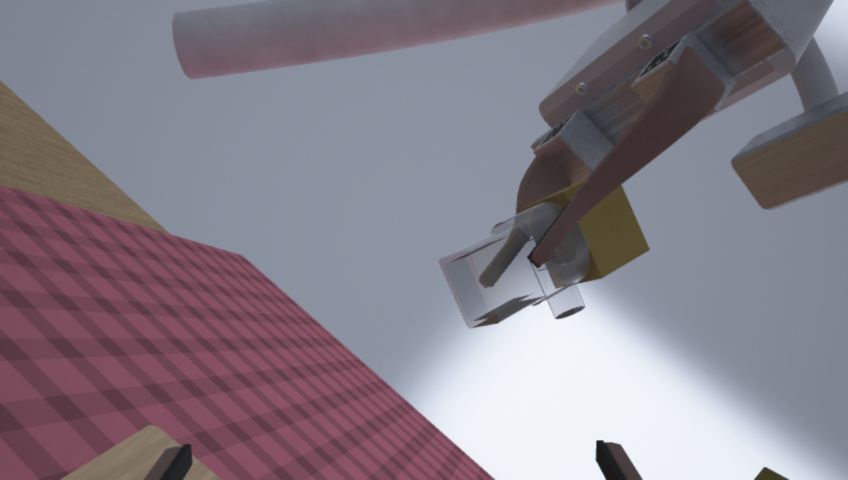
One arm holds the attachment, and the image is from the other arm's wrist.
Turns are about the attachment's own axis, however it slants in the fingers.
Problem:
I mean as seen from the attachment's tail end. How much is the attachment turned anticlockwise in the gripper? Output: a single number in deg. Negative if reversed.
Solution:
5.0

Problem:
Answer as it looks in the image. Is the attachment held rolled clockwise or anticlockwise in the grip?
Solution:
Clockwise

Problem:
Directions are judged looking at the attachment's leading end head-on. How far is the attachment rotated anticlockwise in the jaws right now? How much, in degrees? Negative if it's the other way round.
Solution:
-5.0
